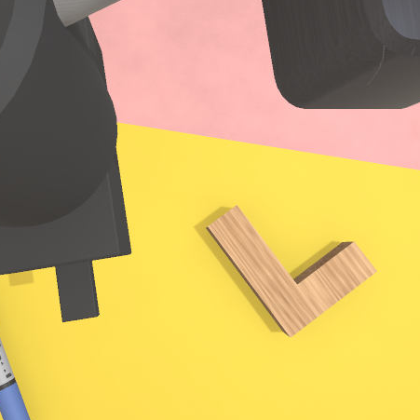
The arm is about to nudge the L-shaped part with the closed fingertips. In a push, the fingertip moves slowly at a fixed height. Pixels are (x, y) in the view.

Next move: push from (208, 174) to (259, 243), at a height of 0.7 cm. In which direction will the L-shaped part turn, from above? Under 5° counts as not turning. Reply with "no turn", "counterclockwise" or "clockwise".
no turn

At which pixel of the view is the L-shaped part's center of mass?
(285, 272)

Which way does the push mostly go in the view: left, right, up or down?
down
